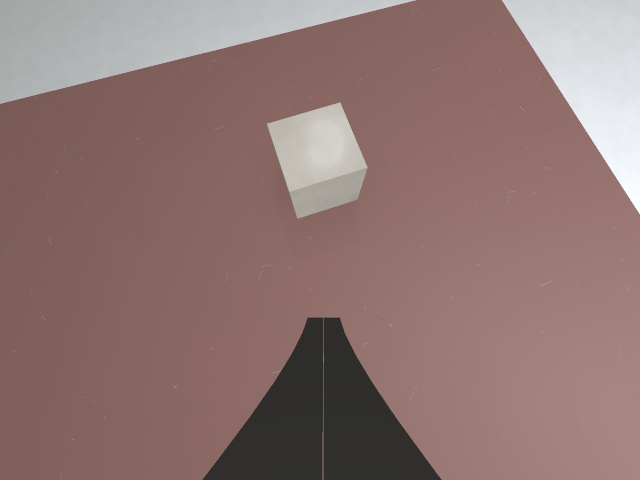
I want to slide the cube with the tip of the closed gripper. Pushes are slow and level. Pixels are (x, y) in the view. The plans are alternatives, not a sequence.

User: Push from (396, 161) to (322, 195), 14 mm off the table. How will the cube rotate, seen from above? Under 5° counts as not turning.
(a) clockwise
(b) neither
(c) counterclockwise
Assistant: a

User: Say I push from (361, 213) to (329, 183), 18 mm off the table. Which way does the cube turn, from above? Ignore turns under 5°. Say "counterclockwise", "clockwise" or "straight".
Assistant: straight

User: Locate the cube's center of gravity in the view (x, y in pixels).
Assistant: (316, 165)
